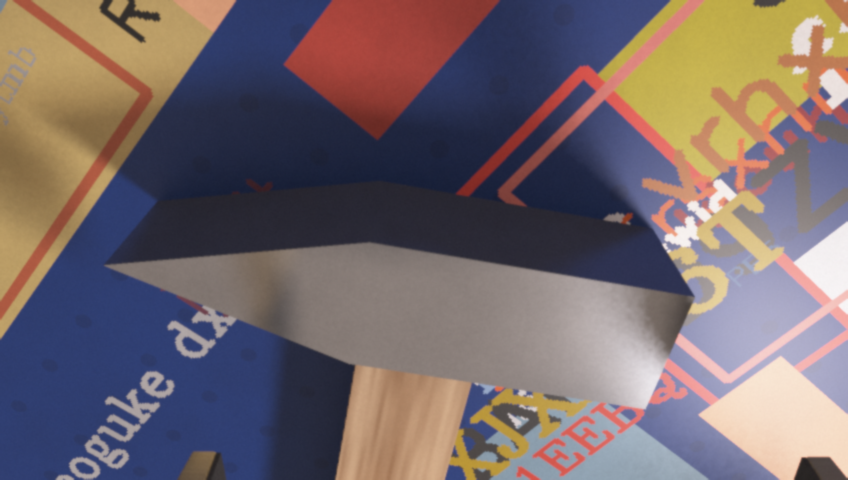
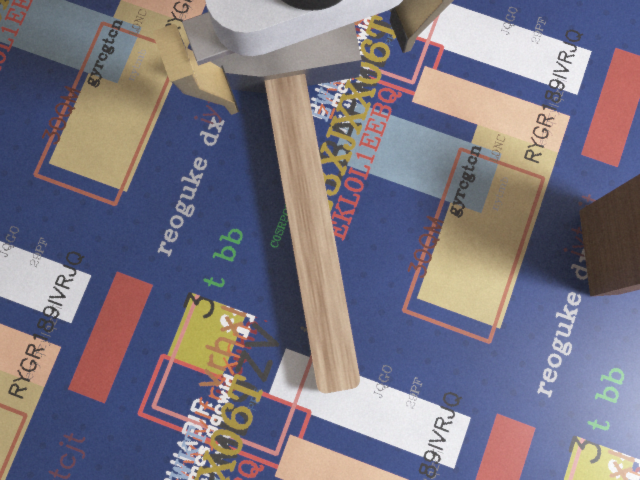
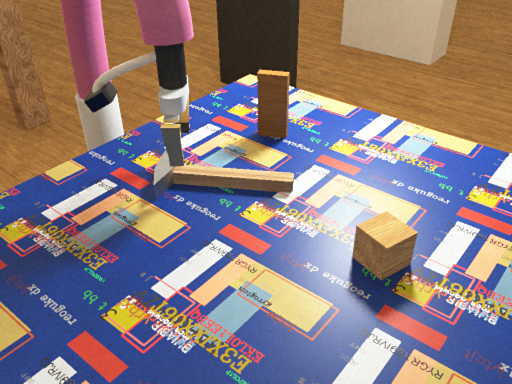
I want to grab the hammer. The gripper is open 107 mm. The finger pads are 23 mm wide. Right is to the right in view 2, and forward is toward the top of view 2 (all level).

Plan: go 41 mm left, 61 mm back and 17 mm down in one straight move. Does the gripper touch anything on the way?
No.
